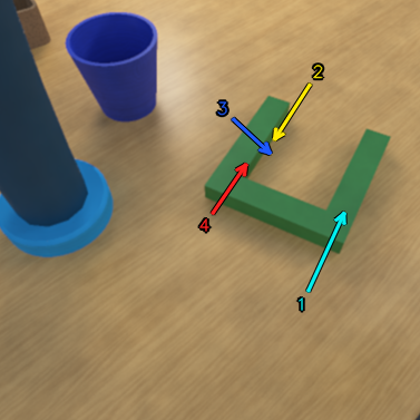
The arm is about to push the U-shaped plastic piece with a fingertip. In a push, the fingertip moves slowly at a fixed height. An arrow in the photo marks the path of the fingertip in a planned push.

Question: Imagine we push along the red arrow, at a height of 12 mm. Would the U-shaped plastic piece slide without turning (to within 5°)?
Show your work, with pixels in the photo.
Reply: The push goes from (212, 213) to (245, 165).
In the photo, it goes mostly up.
The center of mass is at (294, 175).
The push's line passes left of the center of mass.
Pushing up, left of the center of mass, turns it clockwise.
Answer: No.
